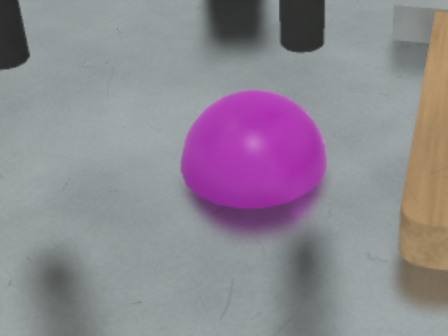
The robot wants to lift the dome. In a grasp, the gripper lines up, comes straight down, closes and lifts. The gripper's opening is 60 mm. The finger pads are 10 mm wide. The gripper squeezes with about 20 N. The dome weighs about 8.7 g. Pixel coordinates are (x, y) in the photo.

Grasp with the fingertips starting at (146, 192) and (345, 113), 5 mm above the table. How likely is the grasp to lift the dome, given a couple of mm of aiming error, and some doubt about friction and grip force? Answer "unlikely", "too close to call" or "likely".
too close to call
